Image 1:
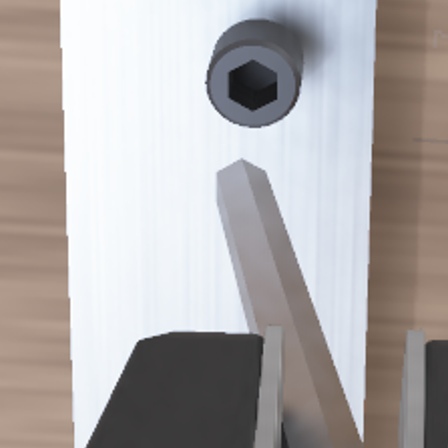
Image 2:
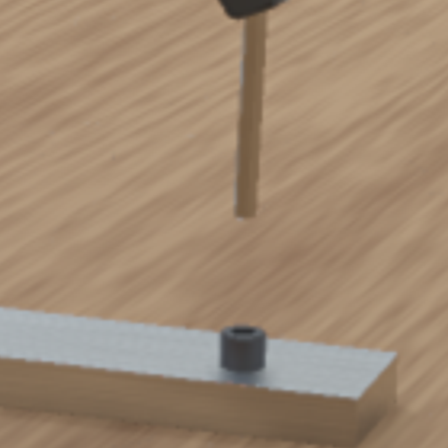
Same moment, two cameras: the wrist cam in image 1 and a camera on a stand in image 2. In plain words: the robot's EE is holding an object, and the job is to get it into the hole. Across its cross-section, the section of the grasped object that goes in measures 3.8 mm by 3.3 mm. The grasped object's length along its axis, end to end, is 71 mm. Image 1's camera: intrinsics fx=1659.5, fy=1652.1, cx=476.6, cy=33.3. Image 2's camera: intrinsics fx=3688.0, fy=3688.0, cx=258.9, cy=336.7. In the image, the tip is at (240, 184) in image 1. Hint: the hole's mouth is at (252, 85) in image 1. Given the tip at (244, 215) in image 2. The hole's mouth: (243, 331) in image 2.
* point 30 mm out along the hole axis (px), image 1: (215, 255)
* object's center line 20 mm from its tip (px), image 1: (276, 301)
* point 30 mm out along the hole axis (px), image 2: (249, 142)
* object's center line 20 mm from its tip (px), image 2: (251, 95)
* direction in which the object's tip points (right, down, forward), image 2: [-0.05, 0.88, 0.47]
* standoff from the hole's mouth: 19 mm
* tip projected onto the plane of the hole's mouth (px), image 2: (240, 331)
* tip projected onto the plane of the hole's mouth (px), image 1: (259, 88)
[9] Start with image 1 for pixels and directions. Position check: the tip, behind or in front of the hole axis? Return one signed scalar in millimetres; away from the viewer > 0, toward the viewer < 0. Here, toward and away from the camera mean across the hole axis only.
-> 0
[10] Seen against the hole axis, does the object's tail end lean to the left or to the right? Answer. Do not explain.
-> right
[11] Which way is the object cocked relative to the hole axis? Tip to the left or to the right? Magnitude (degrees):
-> 9.2° left
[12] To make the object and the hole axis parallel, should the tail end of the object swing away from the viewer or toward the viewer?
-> away
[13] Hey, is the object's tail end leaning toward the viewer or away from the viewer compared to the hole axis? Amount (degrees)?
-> 6.1° toward
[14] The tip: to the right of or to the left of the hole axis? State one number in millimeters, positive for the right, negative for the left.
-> 1
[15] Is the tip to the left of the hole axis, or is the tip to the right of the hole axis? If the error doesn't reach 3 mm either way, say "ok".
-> ok
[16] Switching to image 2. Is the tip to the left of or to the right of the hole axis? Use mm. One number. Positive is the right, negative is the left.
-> 0
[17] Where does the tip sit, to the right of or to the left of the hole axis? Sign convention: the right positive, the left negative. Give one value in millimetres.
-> 0
